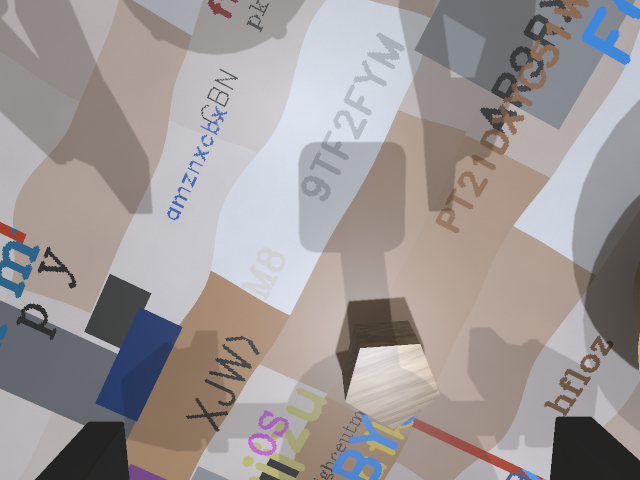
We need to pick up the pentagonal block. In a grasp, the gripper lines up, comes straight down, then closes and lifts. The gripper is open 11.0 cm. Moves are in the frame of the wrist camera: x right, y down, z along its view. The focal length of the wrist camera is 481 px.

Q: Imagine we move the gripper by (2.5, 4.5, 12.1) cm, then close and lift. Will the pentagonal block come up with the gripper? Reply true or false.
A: false

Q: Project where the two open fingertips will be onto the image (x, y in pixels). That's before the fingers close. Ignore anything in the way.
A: (271, 438) and (486, 436)

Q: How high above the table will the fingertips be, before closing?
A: 1.0 cm

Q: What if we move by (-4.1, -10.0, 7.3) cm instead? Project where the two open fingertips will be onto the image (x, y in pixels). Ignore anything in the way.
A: (98, 136) and (367, 133)

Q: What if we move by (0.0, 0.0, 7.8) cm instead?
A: (201, 375) and (462, 372)

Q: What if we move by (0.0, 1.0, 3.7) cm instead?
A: (171, 439) and (498, 436)

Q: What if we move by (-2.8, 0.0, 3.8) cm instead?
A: (90, 408) and (415, 404)

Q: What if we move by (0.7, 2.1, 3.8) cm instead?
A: (193, 469) and (518, 465)
